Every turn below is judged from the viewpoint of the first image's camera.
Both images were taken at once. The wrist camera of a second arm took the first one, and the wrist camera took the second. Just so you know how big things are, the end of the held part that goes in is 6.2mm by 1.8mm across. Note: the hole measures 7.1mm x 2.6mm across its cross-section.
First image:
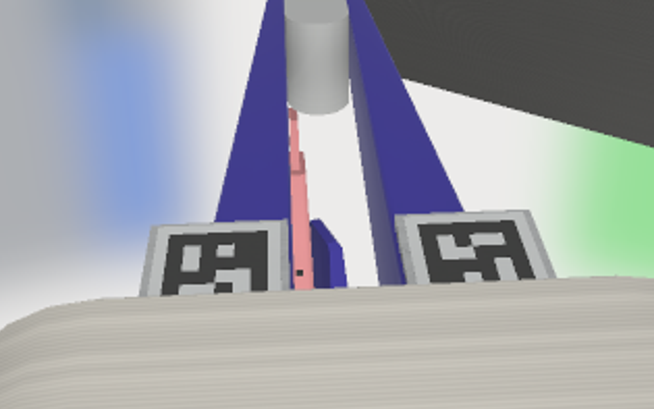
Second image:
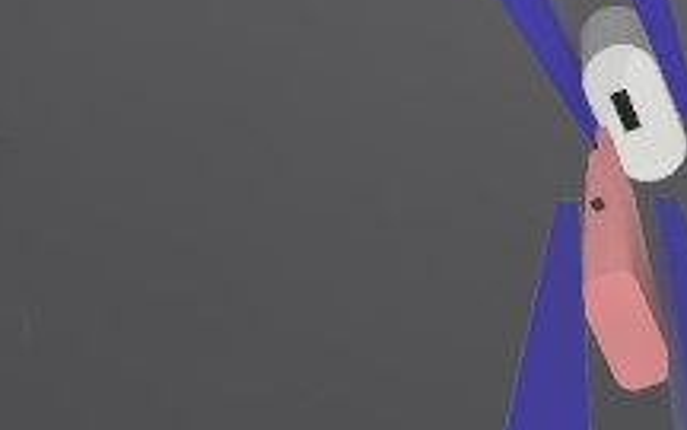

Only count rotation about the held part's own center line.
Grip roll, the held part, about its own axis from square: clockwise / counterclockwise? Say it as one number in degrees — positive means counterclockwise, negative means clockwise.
-20
